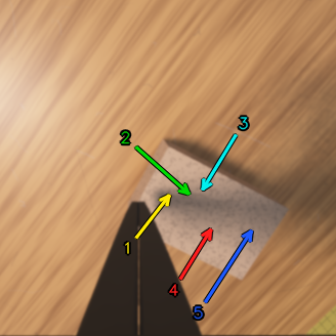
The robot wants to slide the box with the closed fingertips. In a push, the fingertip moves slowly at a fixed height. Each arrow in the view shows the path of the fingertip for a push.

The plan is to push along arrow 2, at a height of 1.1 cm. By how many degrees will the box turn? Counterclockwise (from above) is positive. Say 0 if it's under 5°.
0
